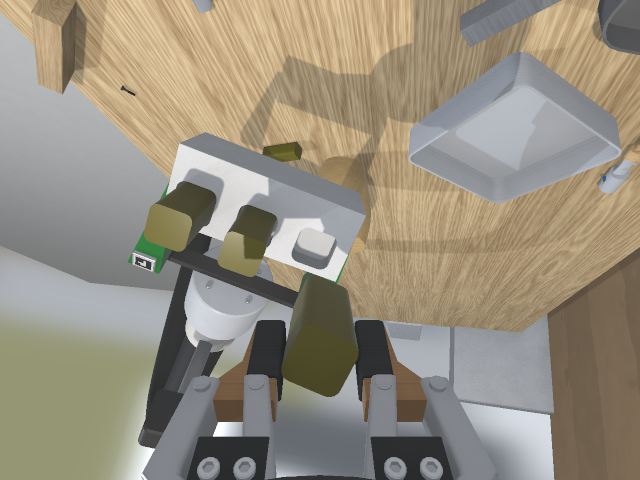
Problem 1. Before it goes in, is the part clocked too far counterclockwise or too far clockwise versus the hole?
clockwise
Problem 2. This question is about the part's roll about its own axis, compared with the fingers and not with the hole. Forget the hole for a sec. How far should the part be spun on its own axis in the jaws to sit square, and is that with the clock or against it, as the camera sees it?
25 degrees against the clock
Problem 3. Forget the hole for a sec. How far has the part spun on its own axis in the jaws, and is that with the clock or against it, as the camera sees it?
25 degrees with the clock
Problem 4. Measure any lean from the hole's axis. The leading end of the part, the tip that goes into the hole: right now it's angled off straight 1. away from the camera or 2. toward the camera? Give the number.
1
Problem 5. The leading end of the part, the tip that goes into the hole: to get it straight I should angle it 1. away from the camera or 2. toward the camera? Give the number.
2
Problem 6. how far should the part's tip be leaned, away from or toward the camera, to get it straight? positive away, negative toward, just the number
-10°
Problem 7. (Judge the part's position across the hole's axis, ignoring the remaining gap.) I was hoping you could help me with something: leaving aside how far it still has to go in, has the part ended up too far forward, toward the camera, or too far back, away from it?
forward
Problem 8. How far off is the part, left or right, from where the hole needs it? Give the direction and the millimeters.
4.8 mm right
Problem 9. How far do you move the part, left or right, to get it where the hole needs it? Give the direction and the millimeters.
4.8 mm left
